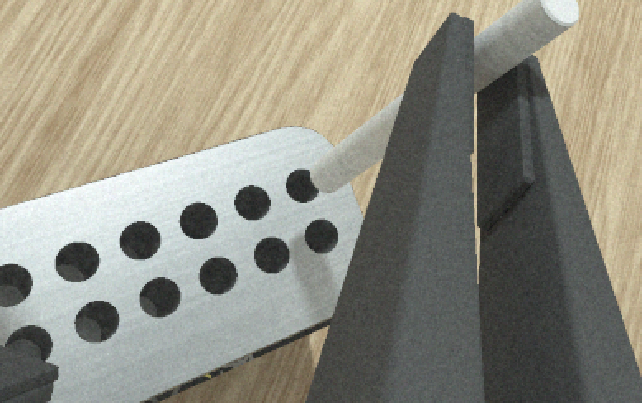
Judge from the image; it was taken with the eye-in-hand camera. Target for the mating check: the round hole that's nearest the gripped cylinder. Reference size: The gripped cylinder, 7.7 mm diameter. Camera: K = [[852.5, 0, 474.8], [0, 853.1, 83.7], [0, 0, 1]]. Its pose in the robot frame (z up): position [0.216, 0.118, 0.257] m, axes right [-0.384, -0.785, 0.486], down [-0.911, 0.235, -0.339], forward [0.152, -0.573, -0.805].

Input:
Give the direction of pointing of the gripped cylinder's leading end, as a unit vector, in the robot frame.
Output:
[-0.05, 0.15, -0.99]

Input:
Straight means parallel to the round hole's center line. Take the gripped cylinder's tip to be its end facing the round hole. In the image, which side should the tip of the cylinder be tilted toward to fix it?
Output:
Right

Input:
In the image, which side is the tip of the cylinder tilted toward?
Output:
Left

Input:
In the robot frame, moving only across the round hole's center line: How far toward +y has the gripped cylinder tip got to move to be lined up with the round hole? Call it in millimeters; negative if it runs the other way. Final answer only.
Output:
-1.9

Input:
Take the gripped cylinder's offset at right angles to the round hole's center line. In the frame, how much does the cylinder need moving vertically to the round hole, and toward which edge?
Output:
2.6 mm, toward the top edge

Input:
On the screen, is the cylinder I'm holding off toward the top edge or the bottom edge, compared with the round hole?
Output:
bottom

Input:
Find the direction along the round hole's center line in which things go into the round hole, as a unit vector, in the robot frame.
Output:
[0.00, 0.00, -1.00]

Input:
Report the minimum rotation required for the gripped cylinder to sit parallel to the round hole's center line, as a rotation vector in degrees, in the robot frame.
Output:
[-8, -3, 0]

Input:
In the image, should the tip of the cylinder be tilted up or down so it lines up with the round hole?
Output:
up

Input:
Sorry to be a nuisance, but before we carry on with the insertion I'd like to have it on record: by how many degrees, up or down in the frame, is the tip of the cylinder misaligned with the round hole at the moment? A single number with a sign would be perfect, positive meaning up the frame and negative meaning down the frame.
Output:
-6°
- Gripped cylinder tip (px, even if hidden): (325, 176)
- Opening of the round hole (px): (302, 186)
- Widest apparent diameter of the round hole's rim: 35 px
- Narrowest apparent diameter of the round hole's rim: 33 px
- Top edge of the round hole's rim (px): (304, 169)
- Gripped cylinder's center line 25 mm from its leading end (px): (384, 133)
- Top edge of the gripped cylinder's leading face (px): (325, 161)
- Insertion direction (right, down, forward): [-0.49, 0.34, 0.81]
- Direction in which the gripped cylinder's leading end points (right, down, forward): [-0.58, 0.41, 0.70]
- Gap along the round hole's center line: 18.3 mm
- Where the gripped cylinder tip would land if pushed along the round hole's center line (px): (298, 196)
